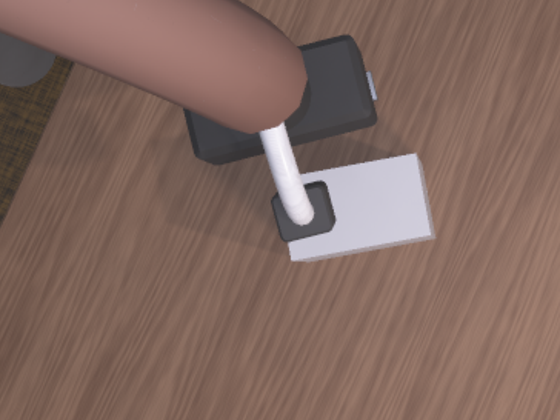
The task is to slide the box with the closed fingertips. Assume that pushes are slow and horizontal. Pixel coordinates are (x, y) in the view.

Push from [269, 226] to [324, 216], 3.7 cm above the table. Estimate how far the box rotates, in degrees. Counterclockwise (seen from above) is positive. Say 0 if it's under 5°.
0
